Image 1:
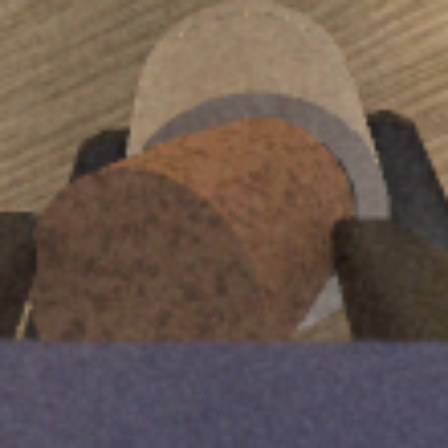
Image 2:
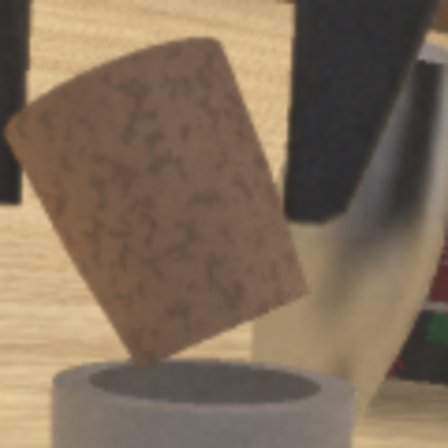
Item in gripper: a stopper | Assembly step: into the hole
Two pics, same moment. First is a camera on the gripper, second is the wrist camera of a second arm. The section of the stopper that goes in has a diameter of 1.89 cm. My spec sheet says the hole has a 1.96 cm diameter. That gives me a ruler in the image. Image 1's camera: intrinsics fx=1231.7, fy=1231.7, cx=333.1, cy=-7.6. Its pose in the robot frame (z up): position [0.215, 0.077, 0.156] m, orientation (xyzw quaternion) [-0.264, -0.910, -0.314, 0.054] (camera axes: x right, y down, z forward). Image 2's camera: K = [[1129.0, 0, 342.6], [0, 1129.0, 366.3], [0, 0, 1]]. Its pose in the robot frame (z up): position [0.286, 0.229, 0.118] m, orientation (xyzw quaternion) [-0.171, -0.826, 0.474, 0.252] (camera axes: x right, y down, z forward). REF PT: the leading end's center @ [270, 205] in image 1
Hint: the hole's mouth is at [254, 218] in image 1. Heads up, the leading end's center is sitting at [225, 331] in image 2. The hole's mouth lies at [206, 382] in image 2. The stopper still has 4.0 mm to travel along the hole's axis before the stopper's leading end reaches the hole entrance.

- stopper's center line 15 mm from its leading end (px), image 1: [190, 263]
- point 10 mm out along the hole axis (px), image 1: [258, 272]
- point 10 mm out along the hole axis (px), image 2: [211, 264]
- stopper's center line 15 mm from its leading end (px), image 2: [152, 173]
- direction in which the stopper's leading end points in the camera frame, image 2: [0.41, 0.91, 0.06]
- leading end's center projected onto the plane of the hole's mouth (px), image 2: [223, 376]
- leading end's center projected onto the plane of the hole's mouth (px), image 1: [268, 186]
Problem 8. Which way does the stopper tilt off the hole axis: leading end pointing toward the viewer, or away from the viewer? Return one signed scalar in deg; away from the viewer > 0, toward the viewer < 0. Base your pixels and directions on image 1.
+9
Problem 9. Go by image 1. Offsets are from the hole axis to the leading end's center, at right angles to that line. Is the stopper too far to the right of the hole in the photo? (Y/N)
Y
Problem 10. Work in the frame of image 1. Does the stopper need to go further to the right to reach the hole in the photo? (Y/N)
N
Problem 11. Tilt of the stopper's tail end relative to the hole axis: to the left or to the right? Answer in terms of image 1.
left
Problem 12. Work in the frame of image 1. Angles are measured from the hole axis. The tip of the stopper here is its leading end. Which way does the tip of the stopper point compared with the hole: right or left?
Right
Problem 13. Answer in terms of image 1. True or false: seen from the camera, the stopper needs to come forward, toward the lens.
False
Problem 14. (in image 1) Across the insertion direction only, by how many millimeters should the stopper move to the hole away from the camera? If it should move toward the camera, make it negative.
+3.2 mm
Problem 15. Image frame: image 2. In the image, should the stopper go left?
Yes
